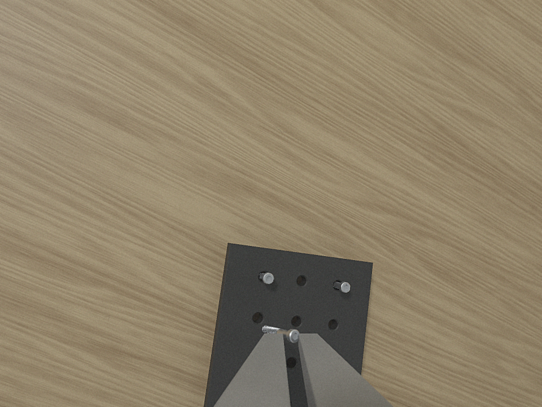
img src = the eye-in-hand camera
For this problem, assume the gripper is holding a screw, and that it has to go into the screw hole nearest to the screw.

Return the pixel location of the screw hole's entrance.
[258, 318]

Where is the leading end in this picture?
[265, 329]

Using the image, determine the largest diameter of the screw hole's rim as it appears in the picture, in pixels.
11

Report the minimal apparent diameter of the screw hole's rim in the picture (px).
10

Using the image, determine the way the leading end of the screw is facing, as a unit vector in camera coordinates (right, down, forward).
[-0.54, 0.13, 0.83]

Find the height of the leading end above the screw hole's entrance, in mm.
11.1

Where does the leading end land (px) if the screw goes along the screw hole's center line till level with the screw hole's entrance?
[258, 323]

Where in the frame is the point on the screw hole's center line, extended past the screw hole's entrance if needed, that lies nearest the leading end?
[265, 324]

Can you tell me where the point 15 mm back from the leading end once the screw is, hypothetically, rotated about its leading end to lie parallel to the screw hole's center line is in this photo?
[276, 338]

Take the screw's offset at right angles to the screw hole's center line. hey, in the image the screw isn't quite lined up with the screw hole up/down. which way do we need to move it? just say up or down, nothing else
up

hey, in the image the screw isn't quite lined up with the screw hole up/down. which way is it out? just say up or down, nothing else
down

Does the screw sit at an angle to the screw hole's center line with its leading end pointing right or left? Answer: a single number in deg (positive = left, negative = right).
16.5

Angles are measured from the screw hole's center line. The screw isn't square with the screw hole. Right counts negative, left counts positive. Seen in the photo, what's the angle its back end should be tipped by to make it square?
16.5°

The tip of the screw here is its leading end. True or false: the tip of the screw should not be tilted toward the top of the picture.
False
